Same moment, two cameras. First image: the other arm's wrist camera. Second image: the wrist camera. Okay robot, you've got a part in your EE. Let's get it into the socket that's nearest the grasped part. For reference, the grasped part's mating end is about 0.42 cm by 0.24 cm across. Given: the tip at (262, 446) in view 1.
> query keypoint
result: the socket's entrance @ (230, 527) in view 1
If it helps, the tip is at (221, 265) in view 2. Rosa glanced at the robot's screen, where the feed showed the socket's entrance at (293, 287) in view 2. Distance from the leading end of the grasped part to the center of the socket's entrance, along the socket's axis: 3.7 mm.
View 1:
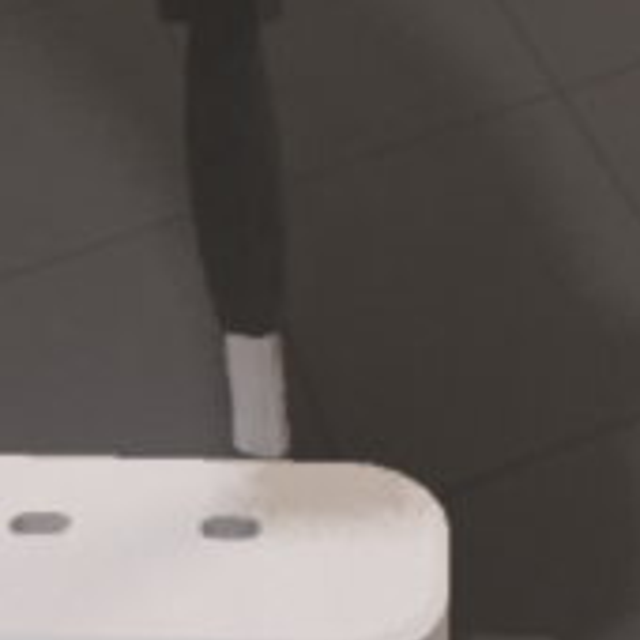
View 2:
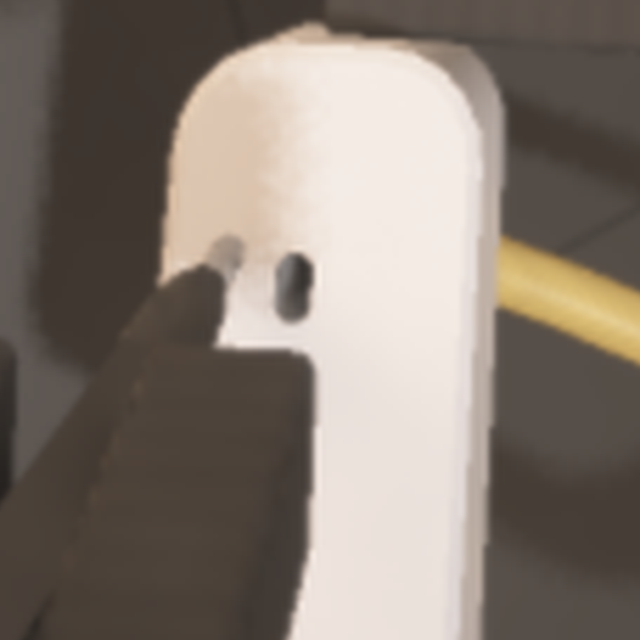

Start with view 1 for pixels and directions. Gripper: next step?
Swing the part's back end 5 deg to the right, pivoting on its tip. Roll it 25 deg anticlockwise, as seen from its back end. Shift the part 2.3 mm to the left and 4.1 mm toward the viewer. Then guide it straight in.
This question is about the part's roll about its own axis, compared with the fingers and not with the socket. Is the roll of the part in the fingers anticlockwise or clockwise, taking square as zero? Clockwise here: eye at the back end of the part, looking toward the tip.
clockwise
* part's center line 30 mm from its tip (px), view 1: (225, 58)
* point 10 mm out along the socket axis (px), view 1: (229, 397)
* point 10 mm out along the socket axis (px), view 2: (268, 316)
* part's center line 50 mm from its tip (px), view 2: (31, 556)
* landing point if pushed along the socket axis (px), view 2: (232, 255)
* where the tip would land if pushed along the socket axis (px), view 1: (262, 492)
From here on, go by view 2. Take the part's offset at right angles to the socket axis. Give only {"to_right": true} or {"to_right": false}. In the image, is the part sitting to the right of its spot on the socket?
{"to_right": false}
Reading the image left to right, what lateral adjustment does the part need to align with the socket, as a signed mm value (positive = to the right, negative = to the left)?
+4.3 mm
